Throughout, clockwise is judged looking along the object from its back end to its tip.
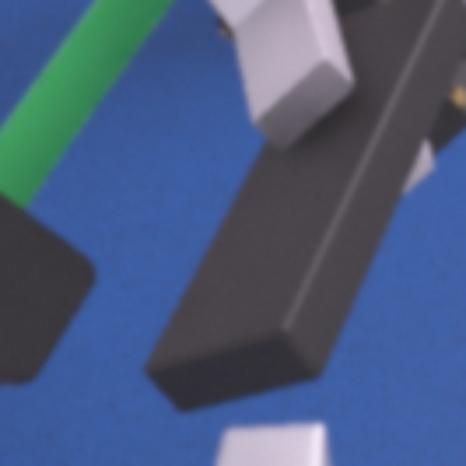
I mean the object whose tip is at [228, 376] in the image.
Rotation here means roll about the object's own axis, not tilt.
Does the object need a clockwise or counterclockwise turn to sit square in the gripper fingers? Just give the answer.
clockwise
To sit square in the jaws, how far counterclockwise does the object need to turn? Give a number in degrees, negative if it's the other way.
-8.8
